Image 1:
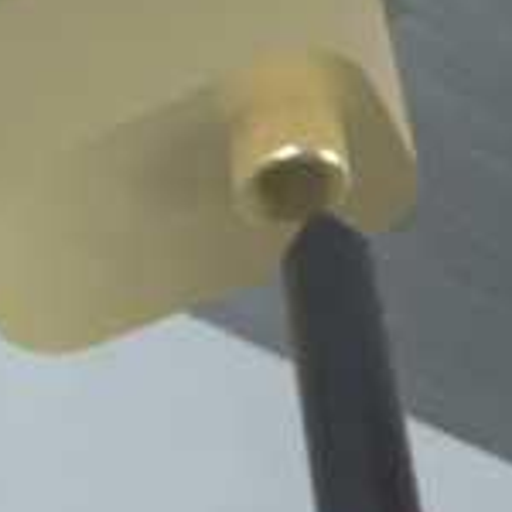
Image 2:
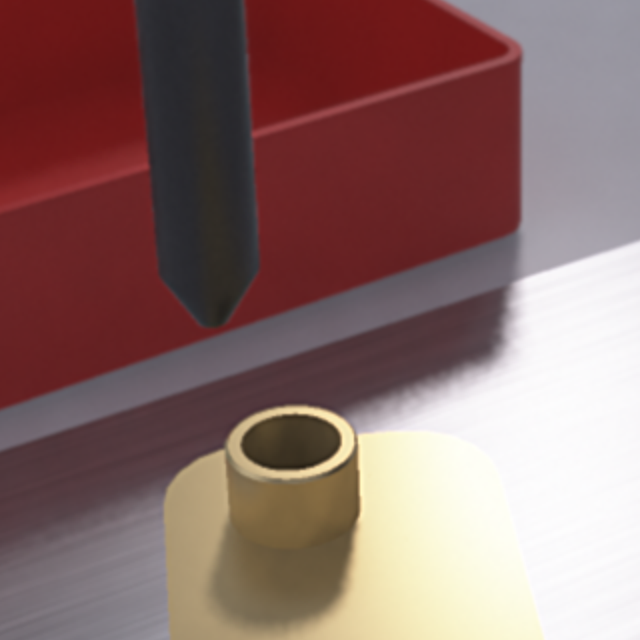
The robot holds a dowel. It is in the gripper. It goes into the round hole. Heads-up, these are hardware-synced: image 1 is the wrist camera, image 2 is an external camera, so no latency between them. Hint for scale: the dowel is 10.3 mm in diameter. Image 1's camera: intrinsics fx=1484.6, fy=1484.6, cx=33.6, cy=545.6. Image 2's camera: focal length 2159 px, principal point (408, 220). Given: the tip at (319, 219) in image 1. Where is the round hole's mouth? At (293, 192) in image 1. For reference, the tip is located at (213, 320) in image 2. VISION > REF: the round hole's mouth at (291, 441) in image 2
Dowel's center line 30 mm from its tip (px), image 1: (355, 437)
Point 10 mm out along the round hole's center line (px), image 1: (302, 254)
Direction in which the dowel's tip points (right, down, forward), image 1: [-0.02, -0.86, 0.52]
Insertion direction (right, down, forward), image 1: [-0.02, -0.86, 0.52]
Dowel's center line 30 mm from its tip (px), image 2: (193, 50)
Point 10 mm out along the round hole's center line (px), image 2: (286, 359)
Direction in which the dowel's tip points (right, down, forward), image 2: [0.02, 0.88, 0.48]
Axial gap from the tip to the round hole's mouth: 12.5 mm
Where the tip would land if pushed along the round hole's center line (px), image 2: (220, 422)
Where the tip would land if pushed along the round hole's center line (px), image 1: (306, 139)
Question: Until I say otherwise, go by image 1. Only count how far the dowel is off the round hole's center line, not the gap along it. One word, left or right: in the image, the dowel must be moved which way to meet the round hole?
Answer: left
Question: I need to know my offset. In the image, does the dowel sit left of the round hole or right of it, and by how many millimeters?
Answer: Right of it, 2.5 mm
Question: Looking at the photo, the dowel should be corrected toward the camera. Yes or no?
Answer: No
